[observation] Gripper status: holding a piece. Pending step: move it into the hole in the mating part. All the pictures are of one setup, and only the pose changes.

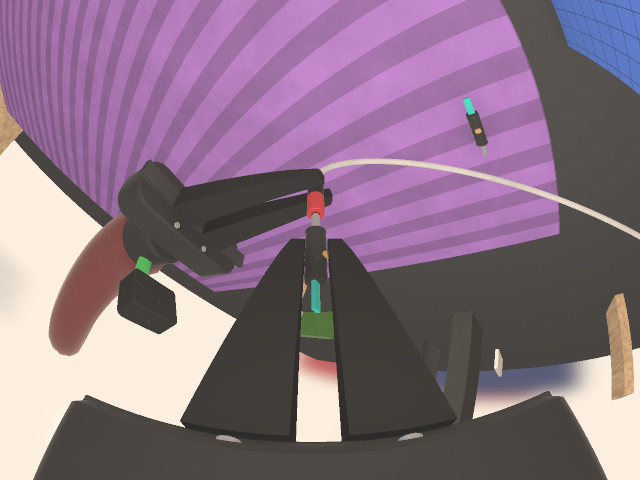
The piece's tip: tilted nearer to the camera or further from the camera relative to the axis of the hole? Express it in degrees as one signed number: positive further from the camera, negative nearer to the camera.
0
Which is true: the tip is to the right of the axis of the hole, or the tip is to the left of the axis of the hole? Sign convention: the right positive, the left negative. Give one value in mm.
0
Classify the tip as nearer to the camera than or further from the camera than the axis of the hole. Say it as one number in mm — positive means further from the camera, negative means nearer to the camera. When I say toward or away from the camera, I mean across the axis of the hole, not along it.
0
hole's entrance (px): (315, 214)

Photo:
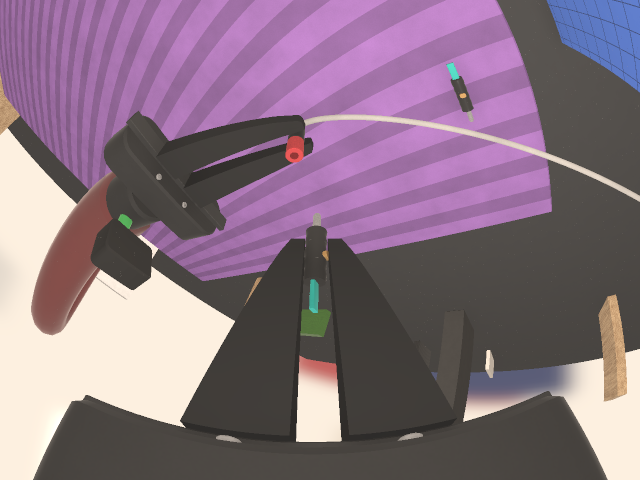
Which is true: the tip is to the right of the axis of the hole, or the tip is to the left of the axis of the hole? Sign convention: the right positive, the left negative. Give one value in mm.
15
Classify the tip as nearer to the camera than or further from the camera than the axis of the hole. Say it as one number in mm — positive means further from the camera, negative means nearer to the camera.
26
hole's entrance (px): (294, 155)

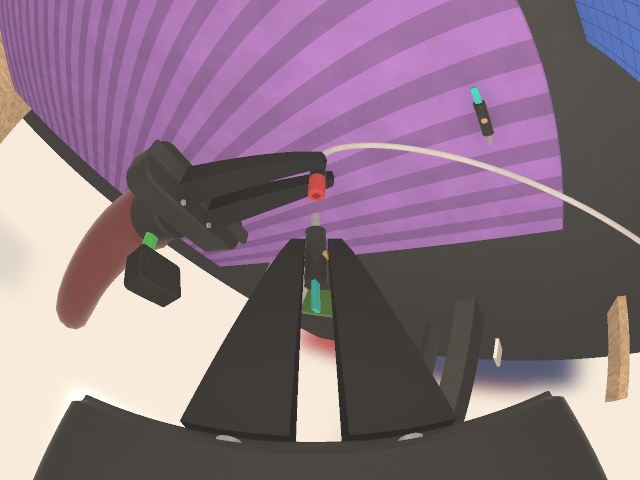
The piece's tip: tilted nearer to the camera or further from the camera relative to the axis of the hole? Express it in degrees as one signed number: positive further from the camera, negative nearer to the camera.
5
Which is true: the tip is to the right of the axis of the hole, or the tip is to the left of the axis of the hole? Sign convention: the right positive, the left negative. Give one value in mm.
0
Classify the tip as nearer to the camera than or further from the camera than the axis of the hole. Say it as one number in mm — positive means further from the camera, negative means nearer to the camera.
3
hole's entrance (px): (316, 196)

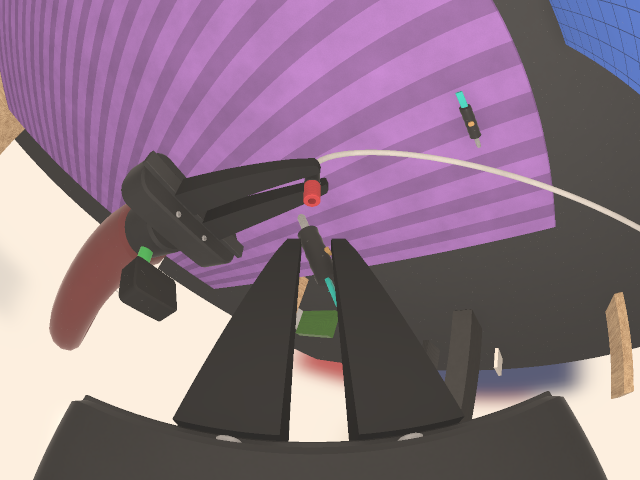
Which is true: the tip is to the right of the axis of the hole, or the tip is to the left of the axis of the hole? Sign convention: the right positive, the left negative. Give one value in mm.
-7
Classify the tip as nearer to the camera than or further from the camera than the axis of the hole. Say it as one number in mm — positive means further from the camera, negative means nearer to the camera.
1
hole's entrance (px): (311, 201)

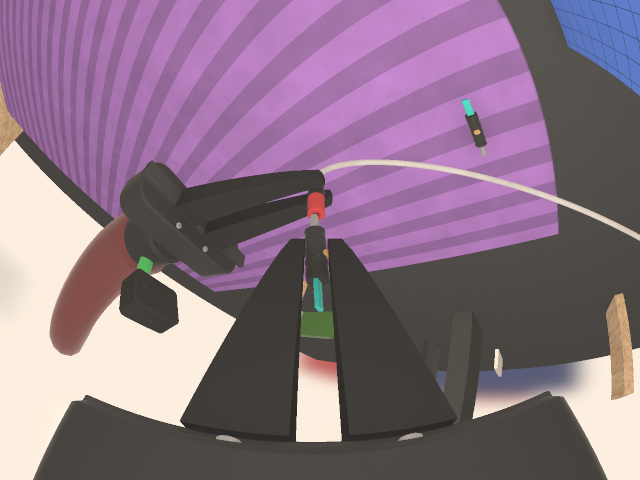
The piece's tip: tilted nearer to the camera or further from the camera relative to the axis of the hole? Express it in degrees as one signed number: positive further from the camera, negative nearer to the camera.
3
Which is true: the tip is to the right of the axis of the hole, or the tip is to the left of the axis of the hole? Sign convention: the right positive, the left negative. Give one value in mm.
-1
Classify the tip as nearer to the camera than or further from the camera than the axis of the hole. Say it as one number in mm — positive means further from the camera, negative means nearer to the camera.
-1
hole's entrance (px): (316, 215)

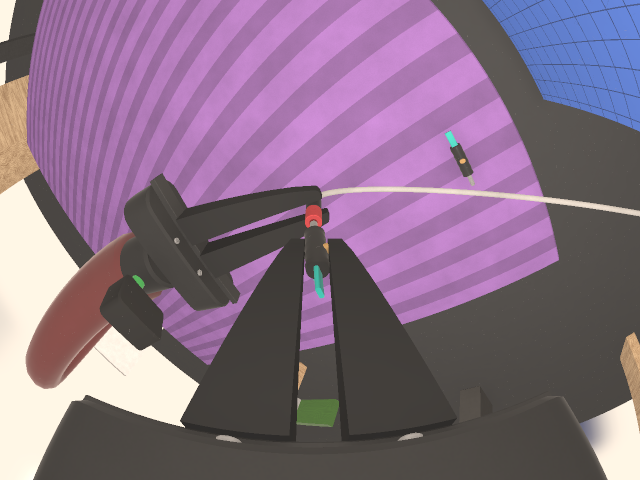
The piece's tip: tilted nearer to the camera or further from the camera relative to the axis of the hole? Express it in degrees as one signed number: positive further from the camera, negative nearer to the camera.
0
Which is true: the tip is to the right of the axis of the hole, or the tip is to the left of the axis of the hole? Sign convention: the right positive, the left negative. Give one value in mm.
0
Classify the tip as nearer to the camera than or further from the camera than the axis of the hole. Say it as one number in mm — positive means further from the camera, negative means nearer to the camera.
0
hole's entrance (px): (313, 222)

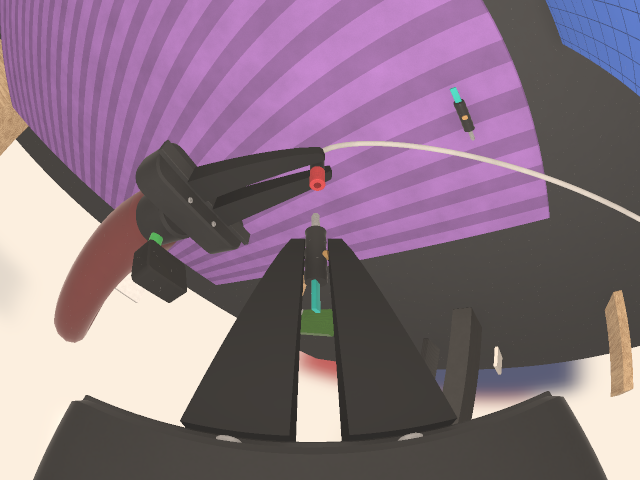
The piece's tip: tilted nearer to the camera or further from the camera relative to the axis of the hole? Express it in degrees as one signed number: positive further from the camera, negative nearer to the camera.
0
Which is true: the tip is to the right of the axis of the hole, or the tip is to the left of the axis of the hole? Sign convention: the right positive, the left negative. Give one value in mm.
-1
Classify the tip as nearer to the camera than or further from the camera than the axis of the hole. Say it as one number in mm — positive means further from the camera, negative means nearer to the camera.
-3
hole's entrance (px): (317, 185)

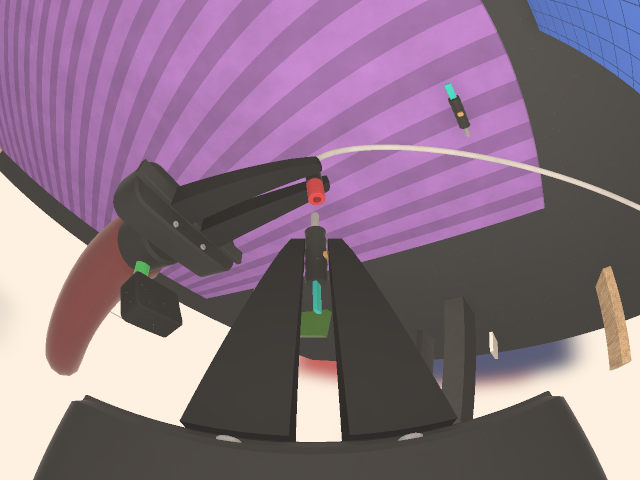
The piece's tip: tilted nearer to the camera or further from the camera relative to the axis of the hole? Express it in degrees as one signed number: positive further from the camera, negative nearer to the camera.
-2
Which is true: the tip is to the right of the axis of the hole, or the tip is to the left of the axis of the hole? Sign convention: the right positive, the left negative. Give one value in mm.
-3
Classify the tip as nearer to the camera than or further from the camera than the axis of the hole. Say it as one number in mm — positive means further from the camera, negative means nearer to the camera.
2
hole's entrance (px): (316, 199)
